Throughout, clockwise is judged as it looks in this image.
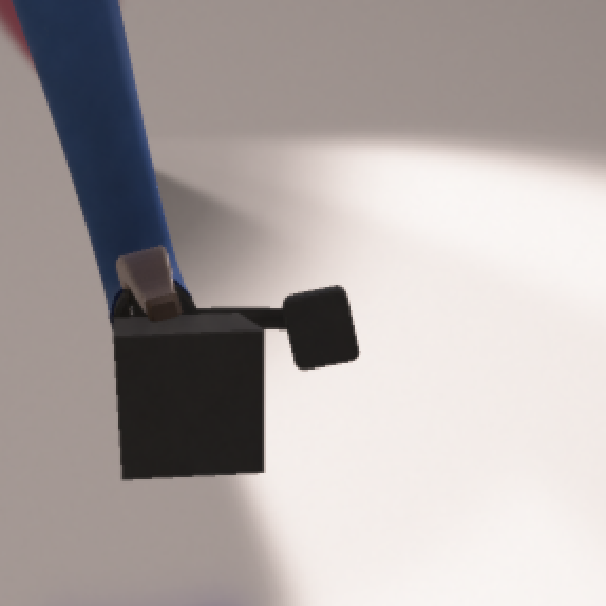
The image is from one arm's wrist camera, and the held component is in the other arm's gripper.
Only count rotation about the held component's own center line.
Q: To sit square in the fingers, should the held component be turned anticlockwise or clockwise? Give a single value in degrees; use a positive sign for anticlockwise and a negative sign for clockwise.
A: +12
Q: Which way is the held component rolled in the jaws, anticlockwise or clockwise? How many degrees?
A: 12 degrees clockwise
